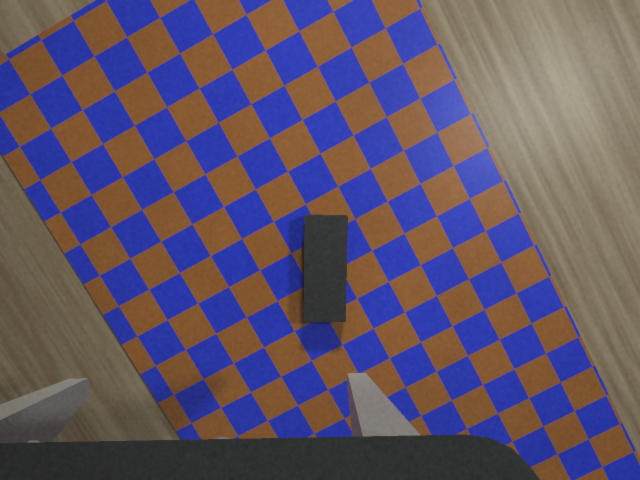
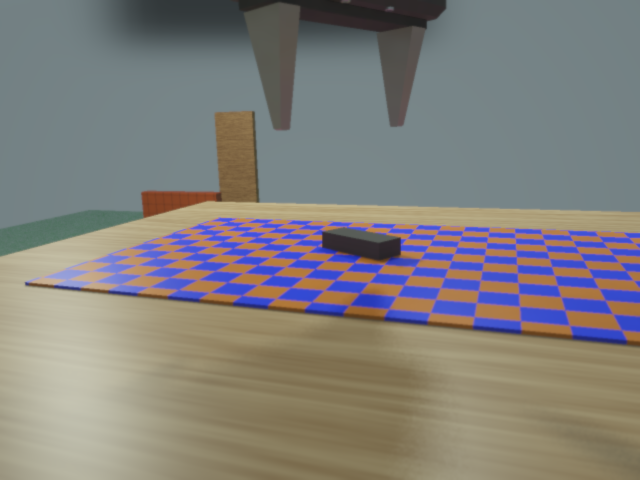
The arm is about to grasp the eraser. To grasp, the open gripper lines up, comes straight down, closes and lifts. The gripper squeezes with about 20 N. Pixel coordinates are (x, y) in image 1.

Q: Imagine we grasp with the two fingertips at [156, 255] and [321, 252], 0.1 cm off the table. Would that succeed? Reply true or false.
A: false
